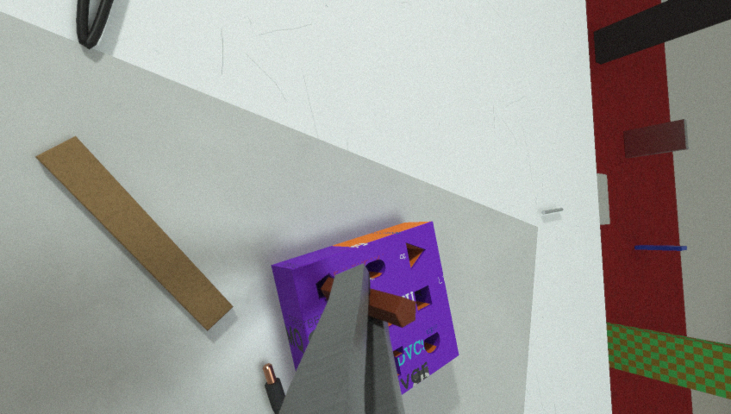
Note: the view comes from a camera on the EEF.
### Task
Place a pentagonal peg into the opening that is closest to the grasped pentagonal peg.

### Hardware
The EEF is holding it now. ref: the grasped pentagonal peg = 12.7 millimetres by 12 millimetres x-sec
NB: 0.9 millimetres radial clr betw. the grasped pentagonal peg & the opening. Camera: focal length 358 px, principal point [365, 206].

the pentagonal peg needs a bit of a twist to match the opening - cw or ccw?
cw

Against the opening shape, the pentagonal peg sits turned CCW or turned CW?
CCW

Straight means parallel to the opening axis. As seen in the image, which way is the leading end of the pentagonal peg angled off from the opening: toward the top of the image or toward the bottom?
top

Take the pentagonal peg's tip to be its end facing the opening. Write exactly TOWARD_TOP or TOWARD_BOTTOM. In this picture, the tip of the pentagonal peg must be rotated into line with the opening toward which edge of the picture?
TOWARD_BOTTOM

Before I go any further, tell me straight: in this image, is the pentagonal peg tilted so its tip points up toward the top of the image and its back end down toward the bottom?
Yes
